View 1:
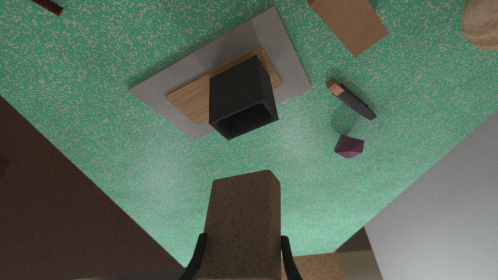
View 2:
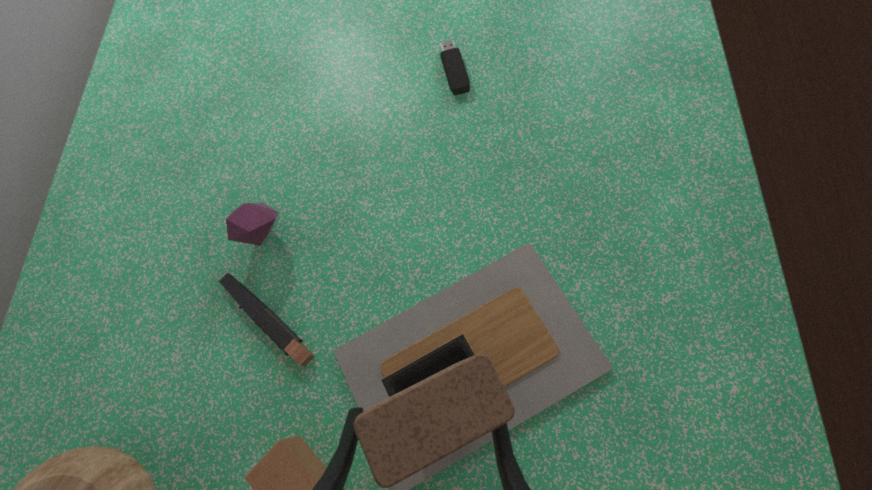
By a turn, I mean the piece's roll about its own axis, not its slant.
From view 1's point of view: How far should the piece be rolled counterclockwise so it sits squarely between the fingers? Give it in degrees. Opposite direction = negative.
-28

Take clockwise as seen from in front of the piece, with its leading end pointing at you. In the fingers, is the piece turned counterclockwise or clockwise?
Clockwise

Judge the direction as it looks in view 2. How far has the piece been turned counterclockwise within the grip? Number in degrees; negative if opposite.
28

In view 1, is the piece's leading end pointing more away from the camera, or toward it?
Away
